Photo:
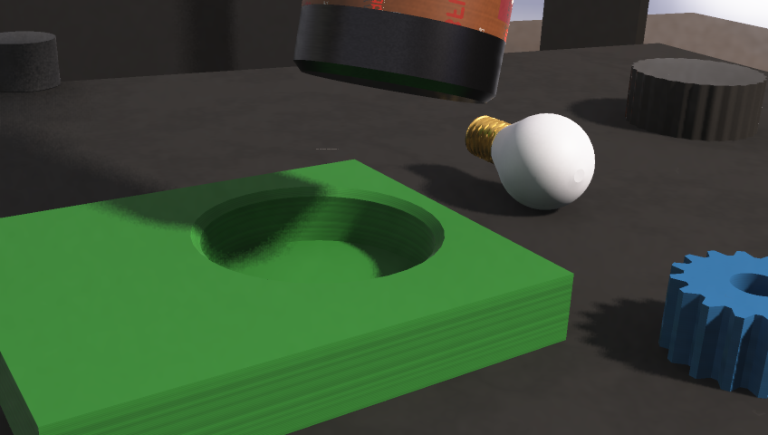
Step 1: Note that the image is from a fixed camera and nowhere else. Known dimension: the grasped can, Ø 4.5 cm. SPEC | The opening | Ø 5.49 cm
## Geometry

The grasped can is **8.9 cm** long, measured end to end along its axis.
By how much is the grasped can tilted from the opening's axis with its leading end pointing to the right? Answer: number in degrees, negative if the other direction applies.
-8
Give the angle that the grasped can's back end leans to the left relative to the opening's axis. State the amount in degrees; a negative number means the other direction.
-8
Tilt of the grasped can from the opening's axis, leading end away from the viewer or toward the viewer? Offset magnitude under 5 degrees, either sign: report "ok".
toward
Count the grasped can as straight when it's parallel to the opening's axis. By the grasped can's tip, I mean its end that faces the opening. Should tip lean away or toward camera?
away
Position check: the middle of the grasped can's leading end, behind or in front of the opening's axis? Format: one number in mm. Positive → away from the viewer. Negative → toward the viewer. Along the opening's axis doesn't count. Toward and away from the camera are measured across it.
-0.9
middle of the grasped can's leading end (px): (393, 87)
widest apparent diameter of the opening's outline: 236 px
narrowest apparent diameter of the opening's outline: 89 px
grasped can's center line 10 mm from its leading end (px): (400, 42)
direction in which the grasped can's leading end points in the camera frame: [-0.17, 0.98, 0.10]
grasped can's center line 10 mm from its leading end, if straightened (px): (394, 42)
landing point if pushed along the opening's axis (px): (387, 231)
